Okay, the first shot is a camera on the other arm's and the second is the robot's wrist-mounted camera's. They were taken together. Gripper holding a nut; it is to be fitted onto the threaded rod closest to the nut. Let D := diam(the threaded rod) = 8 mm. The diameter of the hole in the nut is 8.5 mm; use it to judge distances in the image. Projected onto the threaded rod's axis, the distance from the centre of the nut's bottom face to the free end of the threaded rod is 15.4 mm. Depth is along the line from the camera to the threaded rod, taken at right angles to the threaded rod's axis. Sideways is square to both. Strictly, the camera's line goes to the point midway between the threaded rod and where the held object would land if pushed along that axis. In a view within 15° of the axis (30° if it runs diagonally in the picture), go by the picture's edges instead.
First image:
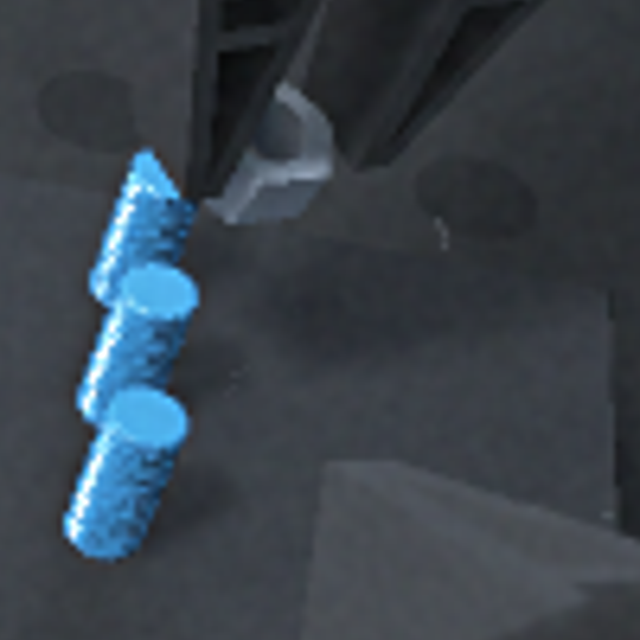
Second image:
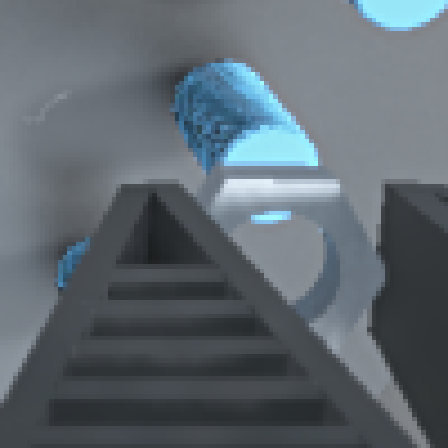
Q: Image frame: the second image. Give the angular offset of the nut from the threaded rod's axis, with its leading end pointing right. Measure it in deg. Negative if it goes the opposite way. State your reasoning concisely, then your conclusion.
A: Leading end at [264, 252]
10 mm back along its center line: [284, 283]
If it were straight, that would be at [298, 305]
The difference has a component of 14.9 px left
At about 14.91 px/mm, that's 14.9 / 14.91 = 1.0 mm
Its back end leans asin(1.0 / 10) = 6° that way, so its leading end points right
=> 6

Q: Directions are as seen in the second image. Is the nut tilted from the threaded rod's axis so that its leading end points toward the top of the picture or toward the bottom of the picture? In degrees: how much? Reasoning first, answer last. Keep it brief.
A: Leading end at [264, 252]
10 mm back along its center line: [284, 283]
If it were straight, that would be at [298, 305]
The difference has a component of 21.4 px toward the top of the picture
At about 13.91 px/mm, that's 21.4 / 13.91 = 1.5 mm
Its back end leans asin(1.5 / 10) = 9° that way, so its leading end points toward the bottom of the picture
=> Down, 9°

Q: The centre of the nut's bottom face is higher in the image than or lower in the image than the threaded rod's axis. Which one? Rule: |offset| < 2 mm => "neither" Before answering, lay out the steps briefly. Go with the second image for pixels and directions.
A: Leading end at [264, 252], threaded rod at [268, 175]
Gap along the axis ≈ 15.4 mm
Pushed straight on, it lands at [217, 180]
Its miss has a component of 4.6 px toward the bottom of the picture
Scale that way ≈ 12.4 px/mm
Offset = 4.6 / 12.4 = 0.4 mm
=> neither

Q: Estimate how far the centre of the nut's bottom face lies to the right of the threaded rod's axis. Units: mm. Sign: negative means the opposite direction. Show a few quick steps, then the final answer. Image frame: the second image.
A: Leading end at [264, 252], threaded rod at [268, 175]
Gap along the axis ≈ 15.4 mm
Pushed straight on, it lands at [217, 180]
Its miss has a component of 50.5 px left
Scale that way ≈ 13.08 px/mm
Offset = 50.5 / 13.08 = 3.9 mm
=> -3.9
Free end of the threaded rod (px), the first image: [160, 289]
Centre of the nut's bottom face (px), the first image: [235, 171]
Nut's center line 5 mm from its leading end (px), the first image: [258, 139]
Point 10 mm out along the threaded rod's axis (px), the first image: [186, 219]
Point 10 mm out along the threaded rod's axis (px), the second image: [300, 221]
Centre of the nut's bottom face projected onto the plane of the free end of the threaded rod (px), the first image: [193, 280]
